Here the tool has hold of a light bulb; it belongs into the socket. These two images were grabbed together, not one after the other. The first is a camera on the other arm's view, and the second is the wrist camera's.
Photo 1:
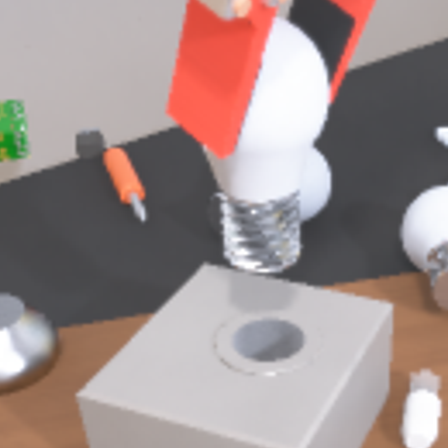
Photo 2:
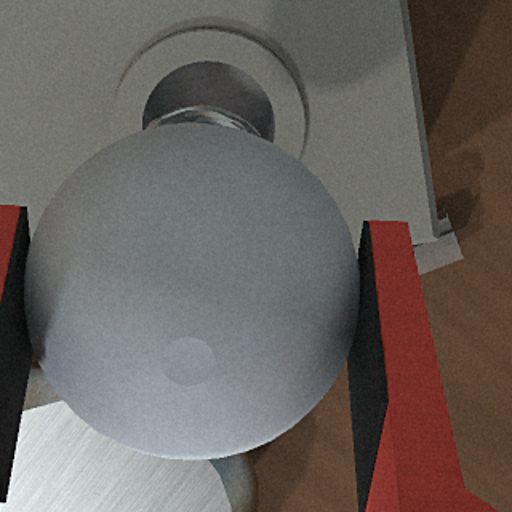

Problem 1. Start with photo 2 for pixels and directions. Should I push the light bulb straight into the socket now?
Yes. It's lined up and straight, so guide it straight in.
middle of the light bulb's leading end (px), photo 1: (263, 254)
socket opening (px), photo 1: (268, 339)
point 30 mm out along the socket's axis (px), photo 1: (264, 268)
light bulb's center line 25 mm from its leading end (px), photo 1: (259, 185)
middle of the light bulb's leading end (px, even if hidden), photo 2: (202, 174)
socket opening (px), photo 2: (208, 127)
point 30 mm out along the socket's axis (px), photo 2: (204, 167)
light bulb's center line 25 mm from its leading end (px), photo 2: (198, 220)
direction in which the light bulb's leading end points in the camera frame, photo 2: [-0.02, -0.33, 0.94]
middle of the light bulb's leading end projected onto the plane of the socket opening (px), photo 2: (207, 126)
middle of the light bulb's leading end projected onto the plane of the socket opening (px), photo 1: (267, 339)
